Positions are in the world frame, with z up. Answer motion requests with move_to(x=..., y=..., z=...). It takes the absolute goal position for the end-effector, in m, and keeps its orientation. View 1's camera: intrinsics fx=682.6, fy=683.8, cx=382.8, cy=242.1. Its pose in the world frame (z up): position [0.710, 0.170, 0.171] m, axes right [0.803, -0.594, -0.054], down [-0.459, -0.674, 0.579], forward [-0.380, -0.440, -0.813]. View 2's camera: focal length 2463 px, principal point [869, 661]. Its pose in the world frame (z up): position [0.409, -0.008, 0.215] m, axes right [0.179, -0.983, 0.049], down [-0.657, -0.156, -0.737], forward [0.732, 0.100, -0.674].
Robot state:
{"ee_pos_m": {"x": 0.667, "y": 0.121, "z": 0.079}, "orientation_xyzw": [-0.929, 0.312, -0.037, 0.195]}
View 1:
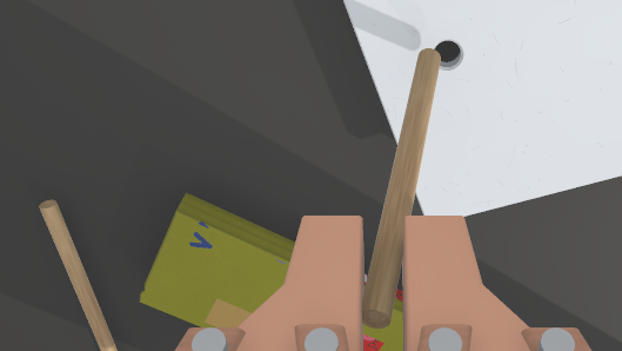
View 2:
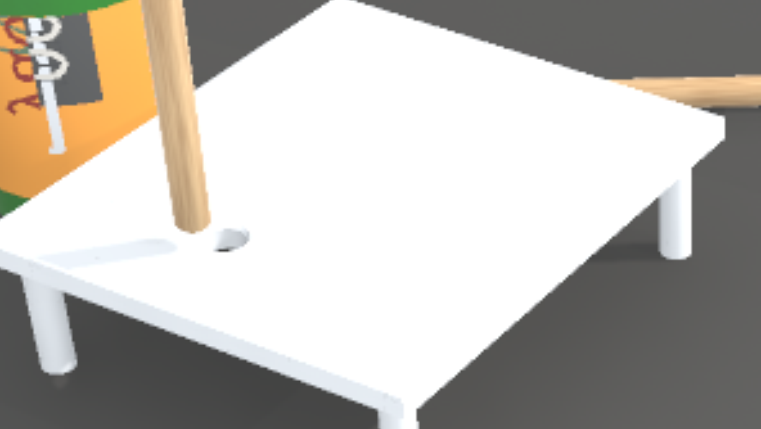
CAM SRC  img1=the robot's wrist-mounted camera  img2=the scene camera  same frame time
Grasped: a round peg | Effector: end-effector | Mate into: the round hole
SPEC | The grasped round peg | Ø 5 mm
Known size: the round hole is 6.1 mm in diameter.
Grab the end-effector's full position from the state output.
{"x": 0.667, "y": 0.121, "z": 0.079}
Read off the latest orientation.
[-0.929, 0.312, -0.037, 0.195]
